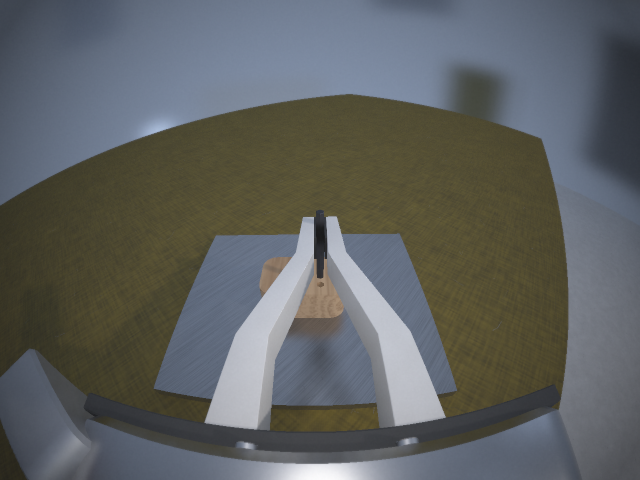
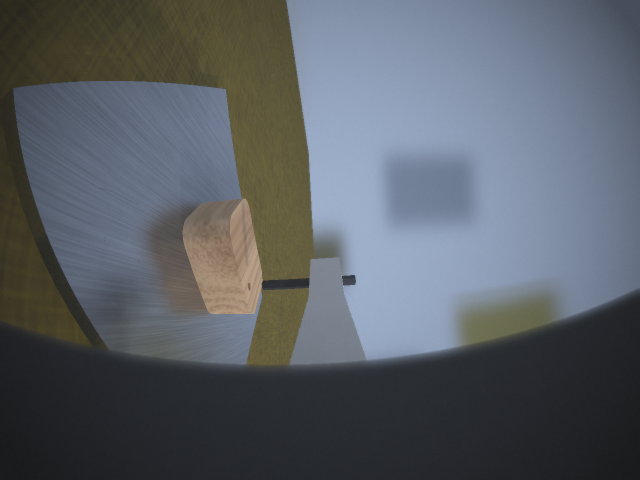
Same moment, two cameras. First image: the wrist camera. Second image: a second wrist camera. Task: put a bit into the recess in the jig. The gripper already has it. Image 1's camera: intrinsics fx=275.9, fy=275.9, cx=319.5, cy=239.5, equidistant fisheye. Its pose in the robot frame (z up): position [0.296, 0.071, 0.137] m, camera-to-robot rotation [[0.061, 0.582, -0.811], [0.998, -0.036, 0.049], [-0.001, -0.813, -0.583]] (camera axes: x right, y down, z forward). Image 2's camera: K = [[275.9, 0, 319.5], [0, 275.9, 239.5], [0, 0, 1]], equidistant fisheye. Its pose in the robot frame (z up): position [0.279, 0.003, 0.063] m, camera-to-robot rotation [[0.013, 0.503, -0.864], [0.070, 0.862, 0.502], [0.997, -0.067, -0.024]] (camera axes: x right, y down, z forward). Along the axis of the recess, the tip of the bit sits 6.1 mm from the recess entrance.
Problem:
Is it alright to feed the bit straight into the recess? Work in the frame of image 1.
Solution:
Yes. It's lined up and straight, so slide it straight in.
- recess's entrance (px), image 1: (320, 284)
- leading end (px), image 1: (320, 276)
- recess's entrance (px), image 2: (249, 286)
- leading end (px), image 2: (262, 285)
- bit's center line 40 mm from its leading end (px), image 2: (354, 279)
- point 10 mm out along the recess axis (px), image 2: (271, 285)
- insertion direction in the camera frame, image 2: [-1.00, 0.07, 0.02]
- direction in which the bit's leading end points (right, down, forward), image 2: [-1.00, 0.07, 0.02]
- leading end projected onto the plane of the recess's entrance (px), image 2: (249, 285)
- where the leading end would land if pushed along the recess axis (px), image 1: (320, 284)
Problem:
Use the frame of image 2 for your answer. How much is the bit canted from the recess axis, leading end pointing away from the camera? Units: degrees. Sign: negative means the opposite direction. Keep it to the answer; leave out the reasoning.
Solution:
0
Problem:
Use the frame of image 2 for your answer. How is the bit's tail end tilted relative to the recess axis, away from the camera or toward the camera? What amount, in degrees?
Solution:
0°
